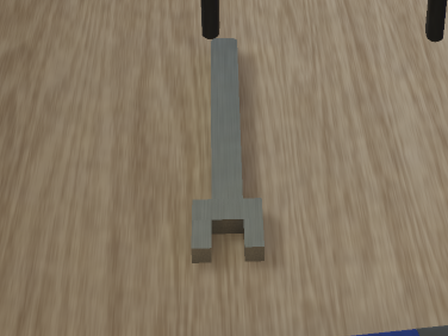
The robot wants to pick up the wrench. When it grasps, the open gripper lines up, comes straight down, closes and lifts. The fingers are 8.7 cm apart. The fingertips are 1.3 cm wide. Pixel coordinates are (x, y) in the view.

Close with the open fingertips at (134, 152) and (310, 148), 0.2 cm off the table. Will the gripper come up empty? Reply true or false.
false
